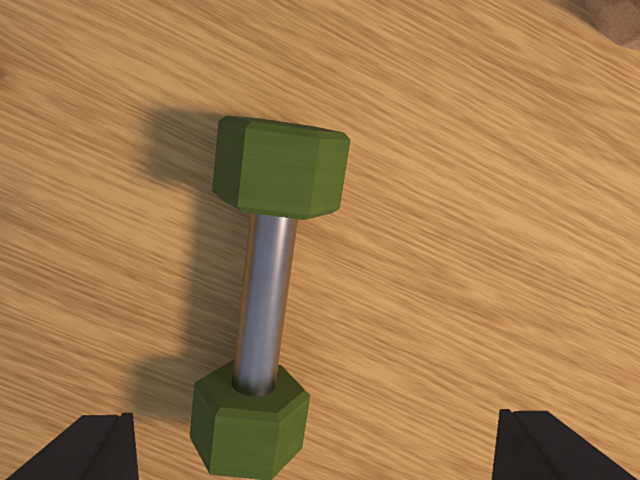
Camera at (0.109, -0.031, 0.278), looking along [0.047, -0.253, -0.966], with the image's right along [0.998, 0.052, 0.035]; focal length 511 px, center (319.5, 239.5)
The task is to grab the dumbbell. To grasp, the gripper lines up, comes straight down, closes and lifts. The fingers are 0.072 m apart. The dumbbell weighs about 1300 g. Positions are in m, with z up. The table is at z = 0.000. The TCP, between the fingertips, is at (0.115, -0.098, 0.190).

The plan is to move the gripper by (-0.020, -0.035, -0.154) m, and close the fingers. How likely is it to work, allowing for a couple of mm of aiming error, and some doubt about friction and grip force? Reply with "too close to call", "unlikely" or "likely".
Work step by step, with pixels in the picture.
Open fingertips: (195, 310) and (337, 310)
Their height above the table: 0.035 m
Way in: clear.
The fingers overlap it by 0.004 m from their tips.
They meet a corner or a slope.
That's too steep for friction to hold.
Answer: unlikely
